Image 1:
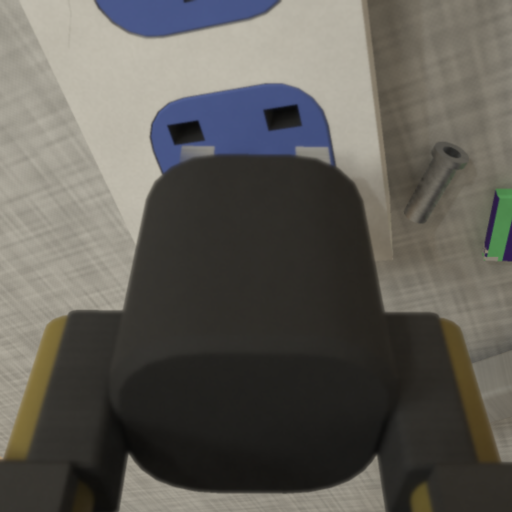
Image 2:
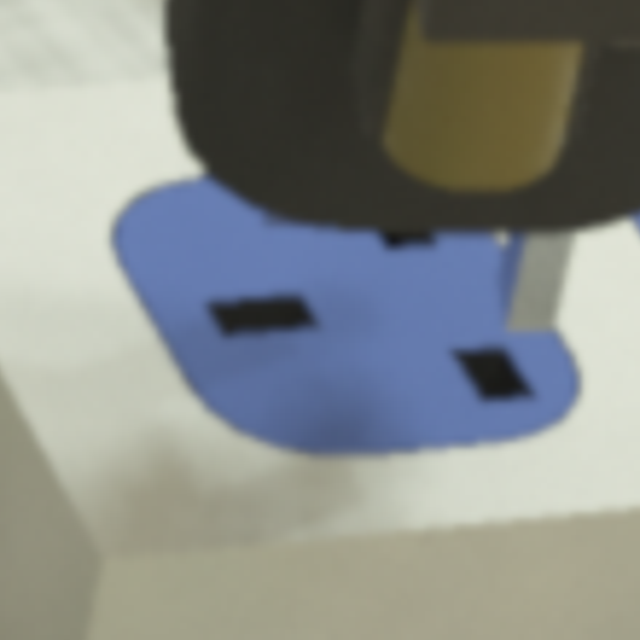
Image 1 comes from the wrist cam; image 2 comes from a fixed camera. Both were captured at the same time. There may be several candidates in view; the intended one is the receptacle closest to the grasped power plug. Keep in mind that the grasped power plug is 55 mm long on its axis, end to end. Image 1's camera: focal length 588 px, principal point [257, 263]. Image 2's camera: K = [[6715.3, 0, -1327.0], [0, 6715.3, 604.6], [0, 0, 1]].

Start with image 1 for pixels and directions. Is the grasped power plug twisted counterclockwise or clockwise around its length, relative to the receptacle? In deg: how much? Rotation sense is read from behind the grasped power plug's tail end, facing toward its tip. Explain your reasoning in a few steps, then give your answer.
Across its tip, its midline runs from [186, 191] to [322, 192]
Matched to the receptacle, that would run from [190, 204] to [322, 178]
So it's rolled about 15° clockwise
=> Clockwise, 15 degrees
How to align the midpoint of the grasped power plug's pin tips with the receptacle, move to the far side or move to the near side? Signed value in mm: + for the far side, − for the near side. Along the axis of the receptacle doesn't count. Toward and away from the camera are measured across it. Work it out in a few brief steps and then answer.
Image 1: tip at [254, 191], receptacle at [244, 162]
Image 2: tip at [396, 217], receptacle at [343, 307]
Let g be the gap along the axis, d the offset away from image 1's camera, and s the offset to the right in image 1
s ≈ 3.8 mm
In image 1 it looks 5.0 mm out along the axis: 0.55 g + 0.84 d - 0.02 s = 5.0
In image 2 it looks 8.5 mm out along the axis: 0.81 g - 0.02 d - 0.58 s = 8.5
Solving: g = 13.2 mm, d = -2.6 mm
=> 2.6
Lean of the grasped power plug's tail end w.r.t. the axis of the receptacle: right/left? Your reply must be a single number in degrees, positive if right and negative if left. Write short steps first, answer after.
Tip at [254, 191]
50 mm back along its center line: [253, 403]
If it were straight, that would be at [206, 387]
The difference has a component of 49.9 px right
At about 6.78 px/mm, that's 49.9 / 6.78 = 7.4 mm
Its tail end leans asin(7.4 / 50) = 9° that way, so its tip points left
=> 9
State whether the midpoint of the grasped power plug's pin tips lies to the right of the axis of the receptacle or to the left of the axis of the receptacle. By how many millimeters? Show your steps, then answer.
Tip at [254, 191], receptacle at [244, 162]
Gap along the axis ≈ 13.1 mm
Pushed straight in, it lands at [262, 158]
Its miss has a component of 16.9 px right
Scale that way ≈ 4.43 px/mm
Offset = 16.9 / 4.43 = 3.8 mm
=> Right, 3.8 mm
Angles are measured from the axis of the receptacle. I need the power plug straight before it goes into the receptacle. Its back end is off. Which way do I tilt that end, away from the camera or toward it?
Toward the camera.
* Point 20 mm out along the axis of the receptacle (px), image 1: [229, 215]
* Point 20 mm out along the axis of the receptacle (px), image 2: [387, 121]
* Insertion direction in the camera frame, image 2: [-0.03, 0.76, 0.64]
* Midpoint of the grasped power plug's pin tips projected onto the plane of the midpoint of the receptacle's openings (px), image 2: [367, 337]
